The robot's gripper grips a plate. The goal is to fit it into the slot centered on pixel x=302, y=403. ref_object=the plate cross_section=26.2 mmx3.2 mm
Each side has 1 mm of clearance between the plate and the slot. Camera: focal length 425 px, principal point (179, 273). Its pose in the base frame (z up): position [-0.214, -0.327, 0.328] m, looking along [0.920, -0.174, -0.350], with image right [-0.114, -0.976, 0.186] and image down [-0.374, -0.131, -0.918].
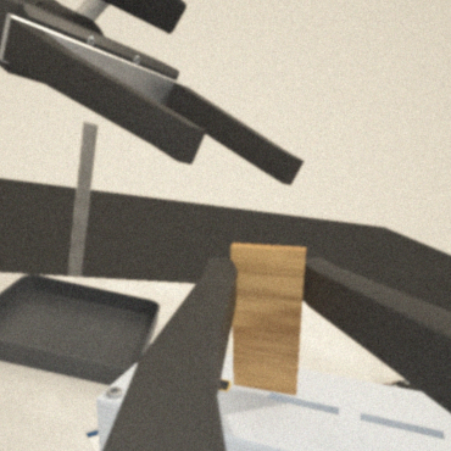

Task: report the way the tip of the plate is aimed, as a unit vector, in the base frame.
[0.04, -0.26, -0.97]
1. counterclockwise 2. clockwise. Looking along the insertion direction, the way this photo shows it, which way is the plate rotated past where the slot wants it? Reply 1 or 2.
1
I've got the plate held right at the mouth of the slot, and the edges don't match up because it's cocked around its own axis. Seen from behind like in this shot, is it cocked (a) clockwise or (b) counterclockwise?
b
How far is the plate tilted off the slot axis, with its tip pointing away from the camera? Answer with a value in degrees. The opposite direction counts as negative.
10
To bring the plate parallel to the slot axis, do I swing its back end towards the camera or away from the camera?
away
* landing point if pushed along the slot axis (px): (264, 395)
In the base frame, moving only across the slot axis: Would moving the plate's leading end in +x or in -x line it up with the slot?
-x
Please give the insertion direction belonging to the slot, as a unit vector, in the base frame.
[-0.11, -0.17, -0.98]
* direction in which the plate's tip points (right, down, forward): [0.07, 0.90, 0.42]
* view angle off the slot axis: 58 degrees
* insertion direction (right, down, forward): [0.00, 0.96, 0.28]
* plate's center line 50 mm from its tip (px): (266, 281)
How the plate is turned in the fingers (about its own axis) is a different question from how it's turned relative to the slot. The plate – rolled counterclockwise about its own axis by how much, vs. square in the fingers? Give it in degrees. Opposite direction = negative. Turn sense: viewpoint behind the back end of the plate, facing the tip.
-20
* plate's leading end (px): (264, 388)
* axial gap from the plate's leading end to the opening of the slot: 3.3 mm
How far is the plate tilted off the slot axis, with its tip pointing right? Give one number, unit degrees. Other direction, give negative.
1
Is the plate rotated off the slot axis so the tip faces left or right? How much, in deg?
right, 1 degree
